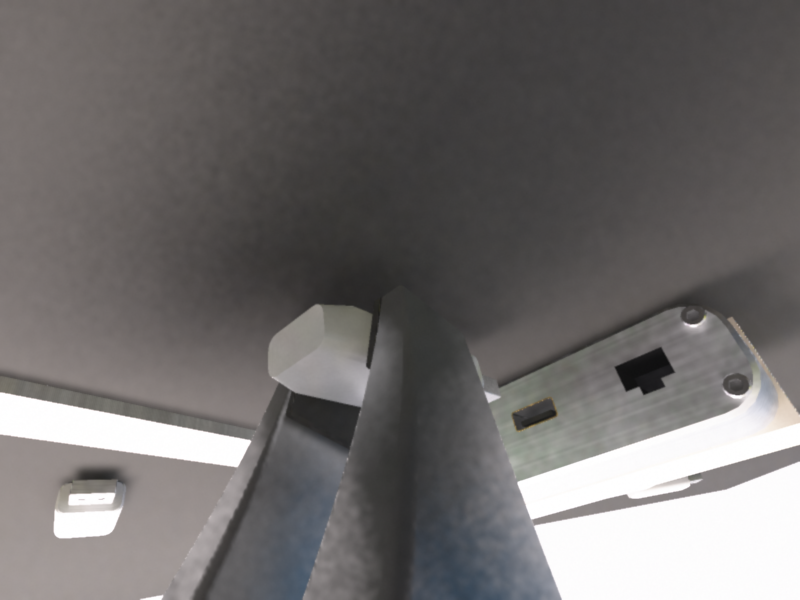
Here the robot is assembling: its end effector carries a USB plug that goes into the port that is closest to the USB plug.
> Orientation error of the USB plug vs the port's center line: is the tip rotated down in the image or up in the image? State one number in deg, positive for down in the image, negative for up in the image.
0
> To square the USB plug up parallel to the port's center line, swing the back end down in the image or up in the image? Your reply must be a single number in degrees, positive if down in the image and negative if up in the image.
0
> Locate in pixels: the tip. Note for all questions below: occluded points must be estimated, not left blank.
[478, 397]
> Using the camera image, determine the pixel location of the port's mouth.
[533, 414]
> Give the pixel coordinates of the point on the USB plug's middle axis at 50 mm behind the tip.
[308, 345]
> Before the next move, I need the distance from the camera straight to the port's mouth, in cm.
13.6 cm
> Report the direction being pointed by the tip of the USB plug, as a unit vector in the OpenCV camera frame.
[0.68, 0.32, 0.66]
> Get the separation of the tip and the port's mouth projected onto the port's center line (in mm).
27 mm
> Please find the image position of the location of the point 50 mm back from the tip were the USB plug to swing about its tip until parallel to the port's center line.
[308, 346]
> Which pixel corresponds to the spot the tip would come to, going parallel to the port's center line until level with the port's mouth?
[533, 414]
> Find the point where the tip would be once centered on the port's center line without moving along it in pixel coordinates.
[479, 397]
